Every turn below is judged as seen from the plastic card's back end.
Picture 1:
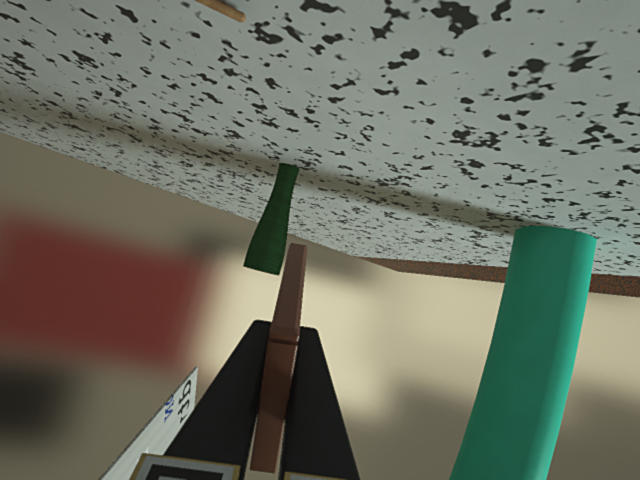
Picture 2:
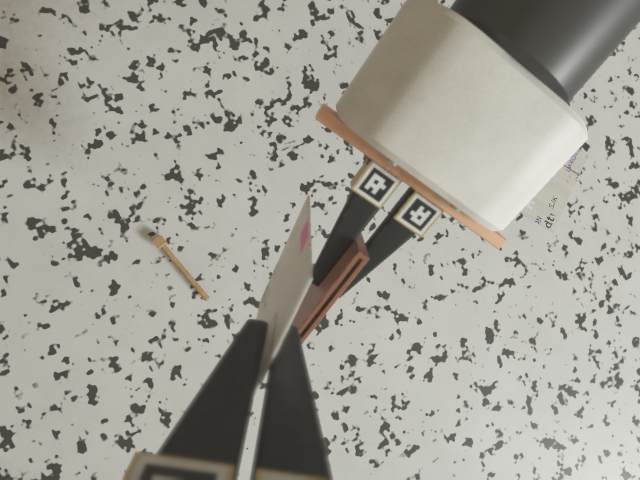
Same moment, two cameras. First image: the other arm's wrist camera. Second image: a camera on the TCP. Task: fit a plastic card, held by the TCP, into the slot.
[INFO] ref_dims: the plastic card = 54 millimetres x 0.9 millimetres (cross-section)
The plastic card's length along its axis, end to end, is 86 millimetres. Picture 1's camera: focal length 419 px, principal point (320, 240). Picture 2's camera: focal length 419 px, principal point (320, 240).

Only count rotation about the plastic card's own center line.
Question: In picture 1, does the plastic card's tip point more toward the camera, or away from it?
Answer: Toward
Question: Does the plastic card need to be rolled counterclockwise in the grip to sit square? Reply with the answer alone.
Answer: Yes
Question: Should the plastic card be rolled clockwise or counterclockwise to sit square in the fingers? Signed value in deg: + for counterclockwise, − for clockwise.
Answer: 13.0
